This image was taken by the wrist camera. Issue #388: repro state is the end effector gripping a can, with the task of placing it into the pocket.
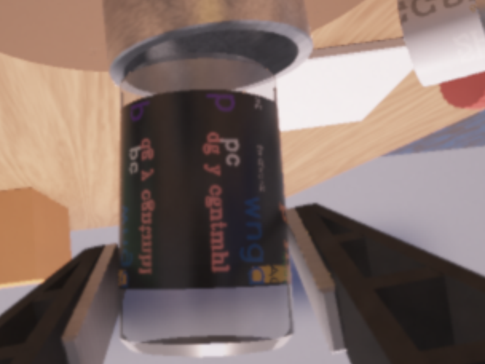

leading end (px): (197, 77)
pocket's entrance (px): (211, 67)
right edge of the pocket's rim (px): (298, 54)
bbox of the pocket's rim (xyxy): [123, 29, 299, 95]
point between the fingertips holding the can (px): (203, 248)
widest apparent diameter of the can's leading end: 136 px
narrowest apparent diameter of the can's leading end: 45 px
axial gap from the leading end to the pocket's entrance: 2 mm
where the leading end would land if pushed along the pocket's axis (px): (196, 71)
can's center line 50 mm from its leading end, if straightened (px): (232, 332)

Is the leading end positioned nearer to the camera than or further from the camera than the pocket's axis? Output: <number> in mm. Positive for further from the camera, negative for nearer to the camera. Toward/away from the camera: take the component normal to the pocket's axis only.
1

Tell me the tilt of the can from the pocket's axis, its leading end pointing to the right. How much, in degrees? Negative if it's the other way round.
6
